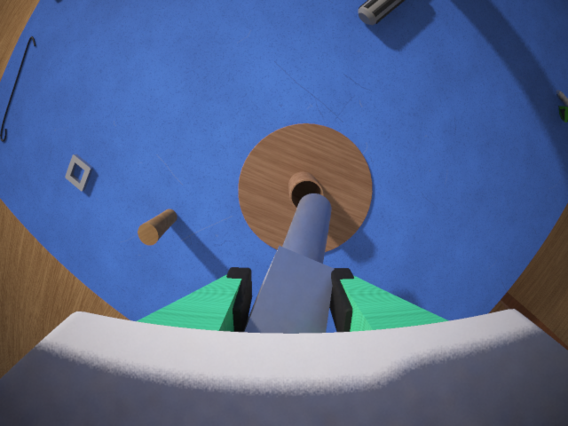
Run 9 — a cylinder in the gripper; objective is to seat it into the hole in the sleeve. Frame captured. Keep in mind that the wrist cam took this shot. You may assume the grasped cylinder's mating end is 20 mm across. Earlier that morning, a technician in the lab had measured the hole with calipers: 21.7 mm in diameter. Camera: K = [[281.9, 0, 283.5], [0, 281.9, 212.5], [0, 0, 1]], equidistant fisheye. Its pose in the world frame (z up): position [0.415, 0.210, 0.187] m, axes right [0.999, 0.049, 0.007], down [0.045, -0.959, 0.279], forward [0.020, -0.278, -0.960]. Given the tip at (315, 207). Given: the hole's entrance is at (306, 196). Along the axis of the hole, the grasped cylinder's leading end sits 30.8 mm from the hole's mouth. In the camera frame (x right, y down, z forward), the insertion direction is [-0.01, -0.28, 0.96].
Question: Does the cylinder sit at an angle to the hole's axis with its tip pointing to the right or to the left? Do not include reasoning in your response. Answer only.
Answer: right

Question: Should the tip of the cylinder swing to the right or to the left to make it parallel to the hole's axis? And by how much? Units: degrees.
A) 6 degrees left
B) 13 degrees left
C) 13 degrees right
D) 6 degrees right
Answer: B

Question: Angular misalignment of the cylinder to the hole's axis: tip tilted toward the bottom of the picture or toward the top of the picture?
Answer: up

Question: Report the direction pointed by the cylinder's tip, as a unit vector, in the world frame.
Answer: [0.21, 0.24, -0.95]

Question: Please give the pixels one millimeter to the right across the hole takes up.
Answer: 1.4

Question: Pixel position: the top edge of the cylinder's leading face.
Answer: (315, 194)

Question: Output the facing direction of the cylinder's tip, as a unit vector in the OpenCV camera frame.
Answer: [0.22, -0.48, 0.85]

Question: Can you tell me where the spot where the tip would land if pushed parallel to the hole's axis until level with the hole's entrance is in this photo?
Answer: (310, 196)

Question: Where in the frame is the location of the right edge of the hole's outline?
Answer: (322, 196)

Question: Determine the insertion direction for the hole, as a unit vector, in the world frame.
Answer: [0.00, 0.00, -1.00]

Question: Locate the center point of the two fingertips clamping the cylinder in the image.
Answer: (289, 284)

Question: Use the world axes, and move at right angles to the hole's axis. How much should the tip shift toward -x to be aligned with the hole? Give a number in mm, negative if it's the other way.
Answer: 2

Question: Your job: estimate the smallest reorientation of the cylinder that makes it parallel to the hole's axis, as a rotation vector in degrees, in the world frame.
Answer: [-14, 12, 0]
